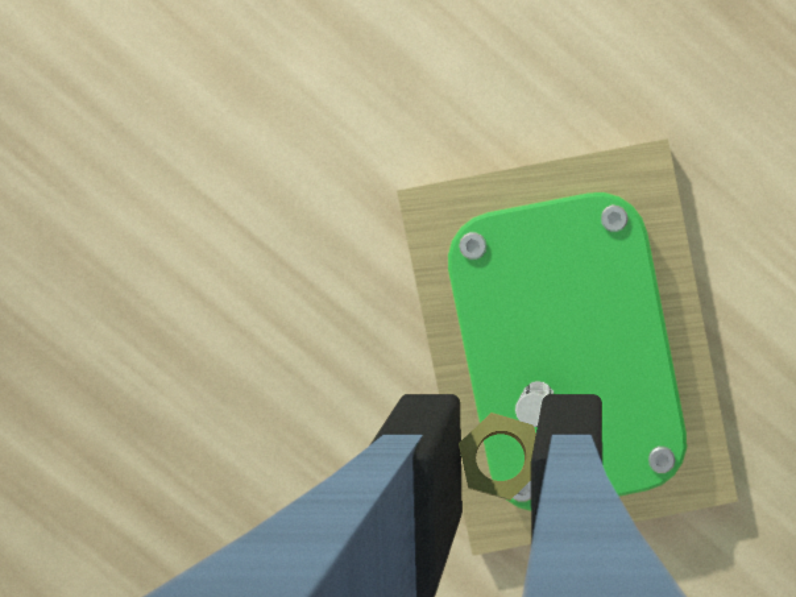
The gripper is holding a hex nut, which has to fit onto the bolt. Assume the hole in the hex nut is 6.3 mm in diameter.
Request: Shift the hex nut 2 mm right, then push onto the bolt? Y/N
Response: No. Tilt the hex nut's tail end 7° left and 16° down in the image, pivoting on its leading end. Then make that move, and guide it straight on.

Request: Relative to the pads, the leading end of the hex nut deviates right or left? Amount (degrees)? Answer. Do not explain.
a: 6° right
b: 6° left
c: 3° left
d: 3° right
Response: b

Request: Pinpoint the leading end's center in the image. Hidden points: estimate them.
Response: (500, 458)

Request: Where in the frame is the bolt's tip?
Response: (533, 410)

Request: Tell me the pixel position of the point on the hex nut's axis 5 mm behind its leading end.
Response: (501, 455)

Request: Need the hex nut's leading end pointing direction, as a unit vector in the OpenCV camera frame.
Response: [-0.16, 0.23, 0.96]

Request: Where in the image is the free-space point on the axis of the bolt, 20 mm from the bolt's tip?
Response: (524, 432)

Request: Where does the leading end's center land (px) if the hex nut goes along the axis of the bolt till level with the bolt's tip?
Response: (522, 408)
